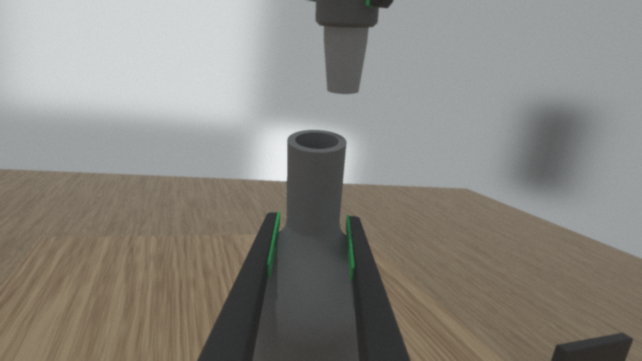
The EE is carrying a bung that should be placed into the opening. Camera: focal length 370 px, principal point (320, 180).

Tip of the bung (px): (342, 90)
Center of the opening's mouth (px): (316, 140)
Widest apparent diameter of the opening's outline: 44 px
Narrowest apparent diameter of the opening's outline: 17 px
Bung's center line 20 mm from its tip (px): (347, 10)
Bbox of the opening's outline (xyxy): [295, 132, 338, 149]
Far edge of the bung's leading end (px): (342, 87)
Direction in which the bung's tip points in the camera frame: [-0.03, 0.90, 0.43]
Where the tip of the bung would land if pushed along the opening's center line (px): (339, 130)
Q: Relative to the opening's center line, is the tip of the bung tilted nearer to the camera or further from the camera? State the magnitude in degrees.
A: Nearer, 3°
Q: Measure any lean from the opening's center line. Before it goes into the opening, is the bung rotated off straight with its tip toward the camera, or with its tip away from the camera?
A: It's rotated with its tip toward the camera.
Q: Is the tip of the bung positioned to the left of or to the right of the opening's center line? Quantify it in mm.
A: Right, 6.2 mm
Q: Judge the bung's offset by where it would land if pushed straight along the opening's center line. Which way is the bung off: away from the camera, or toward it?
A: away
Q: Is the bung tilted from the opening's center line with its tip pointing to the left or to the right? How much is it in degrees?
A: Right, 1°
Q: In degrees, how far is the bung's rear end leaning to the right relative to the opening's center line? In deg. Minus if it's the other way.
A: -1
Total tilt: 3°
